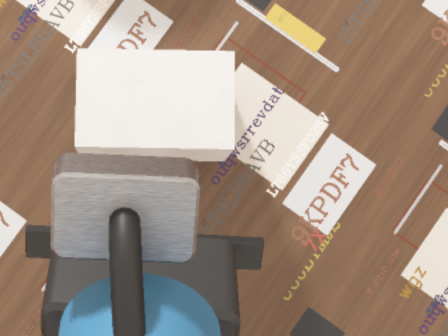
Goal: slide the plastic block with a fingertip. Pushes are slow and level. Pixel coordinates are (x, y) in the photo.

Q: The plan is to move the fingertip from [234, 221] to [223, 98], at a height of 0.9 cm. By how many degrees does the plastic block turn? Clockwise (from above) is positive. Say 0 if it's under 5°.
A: -33
